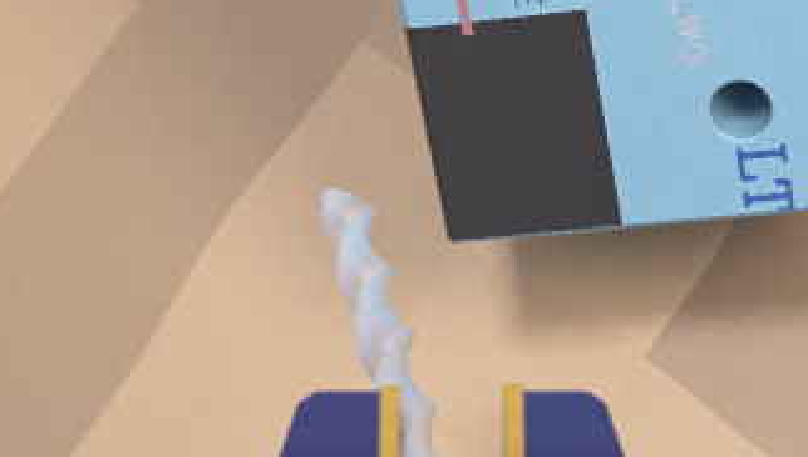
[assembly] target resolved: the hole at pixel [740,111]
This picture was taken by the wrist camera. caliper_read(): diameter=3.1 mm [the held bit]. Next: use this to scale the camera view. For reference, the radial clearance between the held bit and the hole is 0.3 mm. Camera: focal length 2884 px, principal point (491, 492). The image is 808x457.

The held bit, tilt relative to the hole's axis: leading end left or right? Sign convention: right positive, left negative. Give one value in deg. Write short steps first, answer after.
Leading end at (345, 204)
20 mm back along its center line: (393, 367)
If it were straight, that would be at (263, 381)
The difference has a component of 119.1 px right
At about 20.28 px/mm, that's 119.1 / 20.28 = 5.9 mm
Its rear end leans asin(5.9 / 20) = 17° that way, so its leading end points left
So: -17
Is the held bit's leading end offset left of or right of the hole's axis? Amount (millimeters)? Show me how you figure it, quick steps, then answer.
Leading end at (345, 204), hole at (740, 111)
Gap along the axis ≈ 15.8 mm
Pushed straight in, it lands at (398, 88)
Its miss has a component of 331.7 px left
Scale that way ≈ 16.84 px/mm
Offset = 331.7 / 16.84 = 19.7 mm
So: left, 19.7 mm
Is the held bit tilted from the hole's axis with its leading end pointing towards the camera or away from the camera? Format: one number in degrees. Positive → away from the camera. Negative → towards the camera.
+8
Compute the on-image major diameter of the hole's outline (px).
62 px
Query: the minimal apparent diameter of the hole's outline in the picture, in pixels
57 px
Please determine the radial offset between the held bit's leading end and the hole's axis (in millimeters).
20.5 mm
